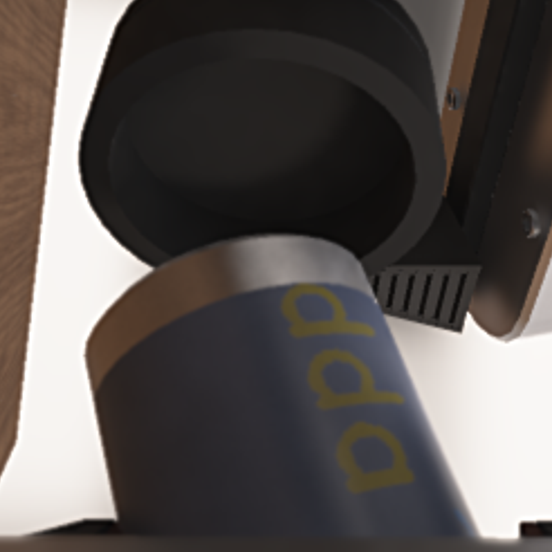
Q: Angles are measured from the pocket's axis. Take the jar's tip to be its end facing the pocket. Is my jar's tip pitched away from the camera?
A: No.
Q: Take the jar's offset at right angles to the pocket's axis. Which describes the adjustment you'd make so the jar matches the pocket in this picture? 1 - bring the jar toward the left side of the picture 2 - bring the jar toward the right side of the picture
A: 2
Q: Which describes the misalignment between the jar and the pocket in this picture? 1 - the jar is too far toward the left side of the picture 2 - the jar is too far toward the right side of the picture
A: 1
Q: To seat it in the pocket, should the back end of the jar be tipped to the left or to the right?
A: left
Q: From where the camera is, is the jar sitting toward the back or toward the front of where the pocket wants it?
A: back
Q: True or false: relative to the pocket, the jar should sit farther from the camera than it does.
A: False
